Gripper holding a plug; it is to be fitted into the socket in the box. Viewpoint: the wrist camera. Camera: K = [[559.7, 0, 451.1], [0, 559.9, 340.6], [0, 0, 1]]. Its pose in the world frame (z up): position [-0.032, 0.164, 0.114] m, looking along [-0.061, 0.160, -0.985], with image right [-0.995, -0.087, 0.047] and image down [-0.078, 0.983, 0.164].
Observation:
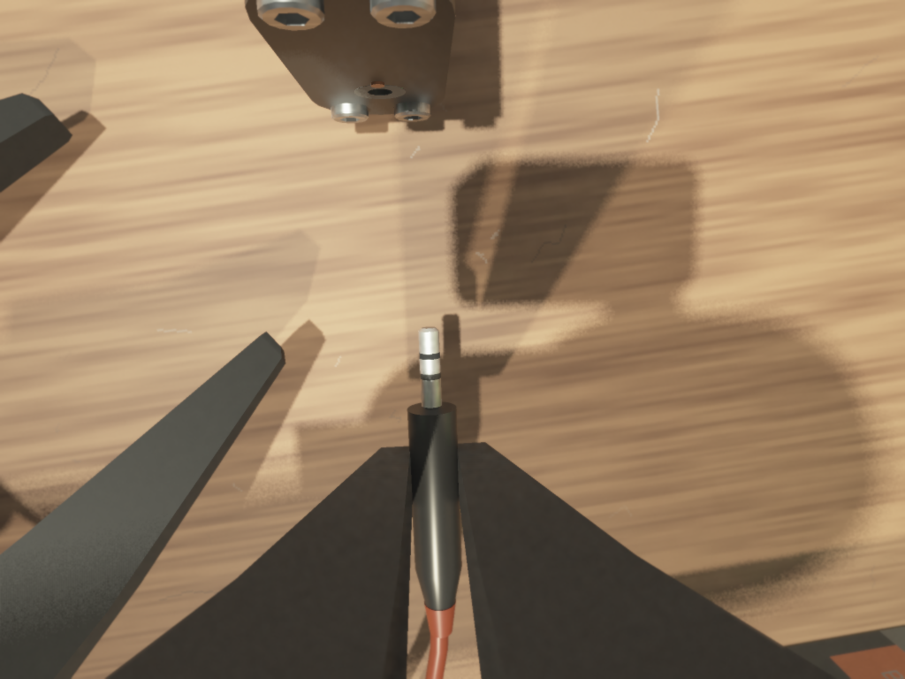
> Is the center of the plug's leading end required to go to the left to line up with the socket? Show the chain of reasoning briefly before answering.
Tip at (428, 327), socket at (380, 91)
Gap along the axis ≈ 37.4 mm
Pushed straight in, it lands at (418, 92)
Its miss has a component of 38.2 px to the right
Scale that way ≈ 6.41 px/mm
Offset = 38.2 / 6.41 = 6.0 mm
Answer: yes

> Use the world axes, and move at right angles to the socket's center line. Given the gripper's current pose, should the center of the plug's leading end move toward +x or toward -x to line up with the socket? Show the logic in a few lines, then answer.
Move to the right ≈ -5.9 mm, along [-0.99, -0.12, -0.03]
Move further from the camera ≈ -0.8 mm, along [0.03, 0.00, -1.00]
x: -5.9 × -0.99 + -0.8 × 0.03 = 5.8 mm
Answer: +x

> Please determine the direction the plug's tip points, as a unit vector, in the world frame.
[0.12, -0.99, -0.01]

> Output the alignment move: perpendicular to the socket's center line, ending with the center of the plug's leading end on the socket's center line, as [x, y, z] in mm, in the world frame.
[5.9, 0.7, 0.9]

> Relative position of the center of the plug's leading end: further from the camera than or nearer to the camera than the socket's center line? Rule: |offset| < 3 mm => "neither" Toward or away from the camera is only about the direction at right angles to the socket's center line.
neither

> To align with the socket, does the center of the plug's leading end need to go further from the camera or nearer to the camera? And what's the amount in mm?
nearer, 0.8 mm

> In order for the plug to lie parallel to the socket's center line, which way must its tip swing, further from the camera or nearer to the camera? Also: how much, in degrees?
0°

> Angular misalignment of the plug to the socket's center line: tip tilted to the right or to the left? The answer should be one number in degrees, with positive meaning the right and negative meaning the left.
0

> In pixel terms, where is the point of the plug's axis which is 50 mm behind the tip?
(439, 598)

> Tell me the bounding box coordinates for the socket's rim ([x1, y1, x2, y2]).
[367, 88, 392, 95]

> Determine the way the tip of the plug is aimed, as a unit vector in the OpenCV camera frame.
[-0.04, -0.99, -0.16]

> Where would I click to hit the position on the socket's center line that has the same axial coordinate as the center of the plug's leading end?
(392, 329)
